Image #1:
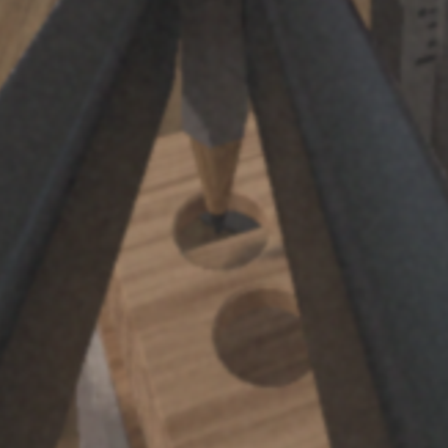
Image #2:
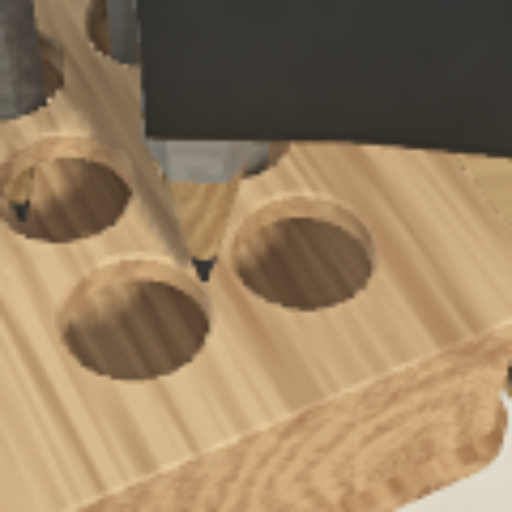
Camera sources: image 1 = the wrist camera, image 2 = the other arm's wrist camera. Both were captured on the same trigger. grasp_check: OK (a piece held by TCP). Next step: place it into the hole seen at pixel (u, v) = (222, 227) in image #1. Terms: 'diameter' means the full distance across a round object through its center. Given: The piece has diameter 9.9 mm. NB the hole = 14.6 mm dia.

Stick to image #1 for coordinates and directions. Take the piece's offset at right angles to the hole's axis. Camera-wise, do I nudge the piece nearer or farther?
farther
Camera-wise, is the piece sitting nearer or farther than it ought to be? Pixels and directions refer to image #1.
nearer
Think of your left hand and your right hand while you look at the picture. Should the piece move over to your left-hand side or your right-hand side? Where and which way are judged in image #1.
It should move over to the right-hand side.
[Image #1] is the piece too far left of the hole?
yes
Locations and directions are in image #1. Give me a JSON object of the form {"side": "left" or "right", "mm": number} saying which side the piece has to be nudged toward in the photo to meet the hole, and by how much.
{"side": "right", "mm": 0.6}
